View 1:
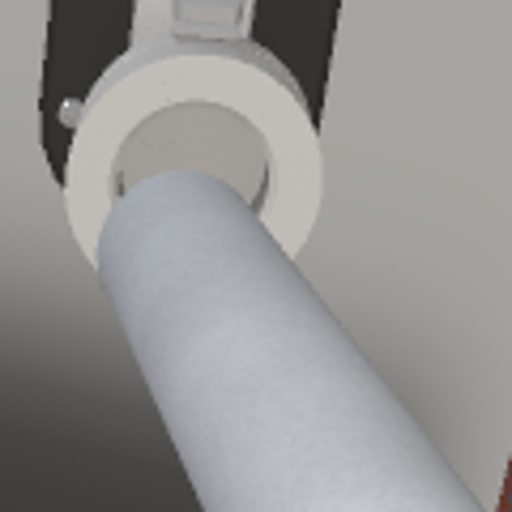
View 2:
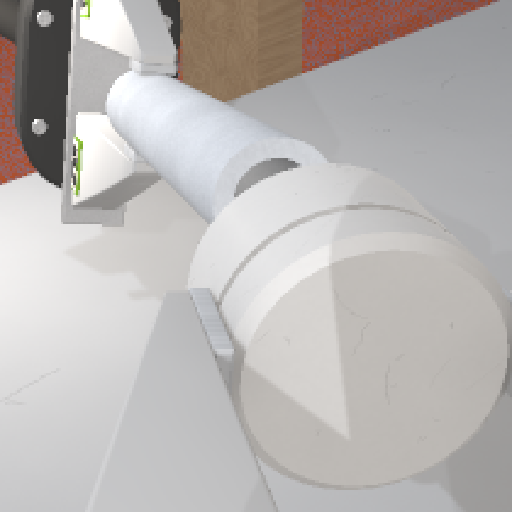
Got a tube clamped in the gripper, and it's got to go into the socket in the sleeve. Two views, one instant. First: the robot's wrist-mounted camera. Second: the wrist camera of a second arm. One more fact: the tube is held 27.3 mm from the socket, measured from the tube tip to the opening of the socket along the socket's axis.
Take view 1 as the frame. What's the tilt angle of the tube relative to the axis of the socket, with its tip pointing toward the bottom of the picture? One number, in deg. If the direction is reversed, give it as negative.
-1
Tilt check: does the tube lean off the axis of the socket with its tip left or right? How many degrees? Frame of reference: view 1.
9° left
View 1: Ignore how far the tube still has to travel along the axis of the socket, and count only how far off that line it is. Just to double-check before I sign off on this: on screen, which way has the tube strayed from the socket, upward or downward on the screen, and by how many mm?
Downward, 1.8 mm
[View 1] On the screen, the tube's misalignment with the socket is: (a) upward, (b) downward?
(b) downward
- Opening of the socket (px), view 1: [192, 184]
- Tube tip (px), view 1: [177, 250]
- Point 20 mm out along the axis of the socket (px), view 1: [192, 221]
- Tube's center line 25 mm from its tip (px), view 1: [214, 313]
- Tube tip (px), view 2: [275, 200]
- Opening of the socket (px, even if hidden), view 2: [312, 284]
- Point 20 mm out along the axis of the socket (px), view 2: [273, 227]
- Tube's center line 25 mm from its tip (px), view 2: [236, 172]
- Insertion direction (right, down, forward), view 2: [0.02, 0.44, -0.90]
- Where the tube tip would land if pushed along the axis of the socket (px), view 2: [328, 273]
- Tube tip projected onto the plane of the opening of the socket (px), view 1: [178, 198]
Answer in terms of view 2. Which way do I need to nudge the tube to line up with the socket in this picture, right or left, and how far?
Left, 1.9 mm
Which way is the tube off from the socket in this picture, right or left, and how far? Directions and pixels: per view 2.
Right, 1.9 mm
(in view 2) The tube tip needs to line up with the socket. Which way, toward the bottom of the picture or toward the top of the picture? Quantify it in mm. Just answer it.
1.4 mm down
